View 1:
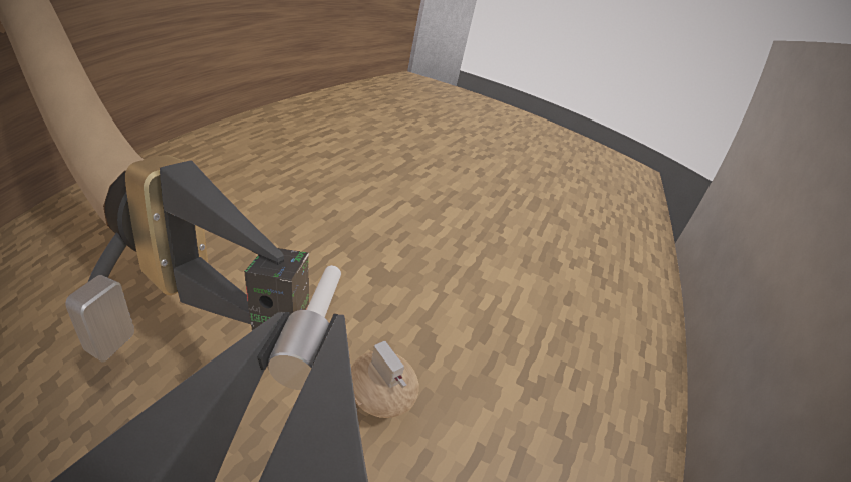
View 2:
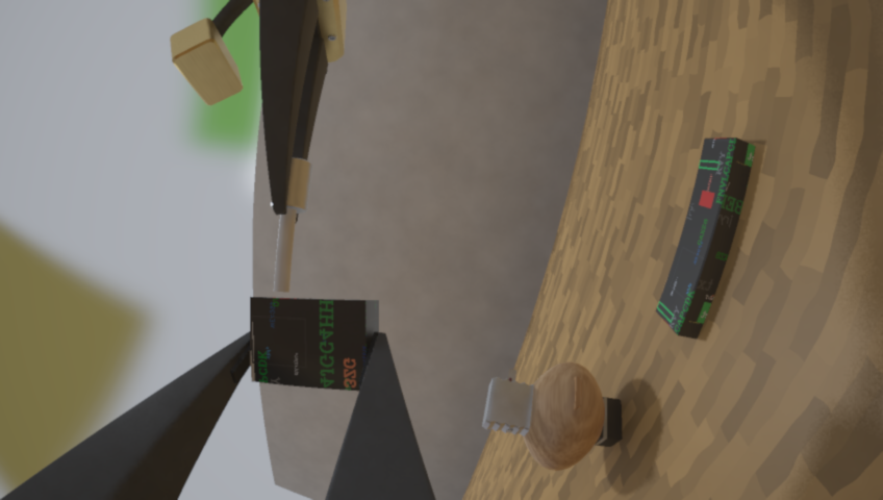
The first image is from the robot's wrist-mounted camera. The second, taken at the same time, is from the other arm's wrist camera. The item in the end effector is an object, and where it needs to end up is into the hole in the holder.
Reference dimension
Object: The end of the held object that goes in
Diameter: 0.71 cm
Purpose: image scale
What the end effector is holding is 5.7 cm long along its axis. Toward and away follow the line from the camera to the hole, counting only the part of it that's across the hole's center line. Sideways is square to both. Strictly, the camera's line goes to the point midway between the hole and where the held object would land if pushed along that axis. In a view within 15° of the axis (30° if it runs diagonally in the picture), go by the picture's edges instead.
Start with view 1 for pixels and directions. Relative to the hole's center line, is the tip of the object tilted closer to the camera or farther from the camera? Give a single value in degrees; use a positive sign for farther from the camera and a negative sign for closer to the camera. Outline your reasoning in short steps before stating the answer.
Tip at (332, 272)
50 mm back along its center line: (298, 356)
If it were straight, that would be at (298, 351)
The difference has a component of 4.7 px farther from the camera
At about 2.15 px/mm, that's 4.7 / 2.15 = 2.2 mm
Its back end leans asin(2.2 / 50) = 3° that way, so its tip points closer to the camera
Answer: -3
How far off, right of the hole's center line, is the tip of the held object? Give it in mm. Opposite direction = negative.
19.6
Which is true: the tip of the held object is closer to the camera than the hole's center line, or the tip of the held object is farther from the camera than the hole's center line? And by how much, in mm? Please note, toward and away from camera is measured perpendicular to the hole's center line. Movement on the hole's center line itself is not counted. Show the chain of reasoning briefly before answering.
View 1: tip at (332, 272), hole at (266, 302)
View 2: tip at (281, 291), hole at (304, 298)
Let g be the gap along the axis, d the offset away from view 1's camera, and s the offset to the right in view 1
s ≈ 19.6 mm
In view 1 it looks -26.1 mm out along the axis: 0.67 g + 0.74 d - 0.06 s = -26.1
In view 2 it looks 2.6 mm out along the axis: 1.0 g = 2.6
Solving: g = 2.6 mm, d = -36.0 mm
Answer: closer, 36.0 mm
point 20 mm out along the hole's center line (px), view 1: (249, 327)
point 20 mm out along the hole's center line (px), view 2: (306, 238)
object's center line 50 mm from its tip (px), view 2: (292, 178)
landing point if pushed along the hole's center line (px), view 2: (281, 297)
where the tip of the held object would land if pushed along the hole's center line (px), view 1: (334, 270)
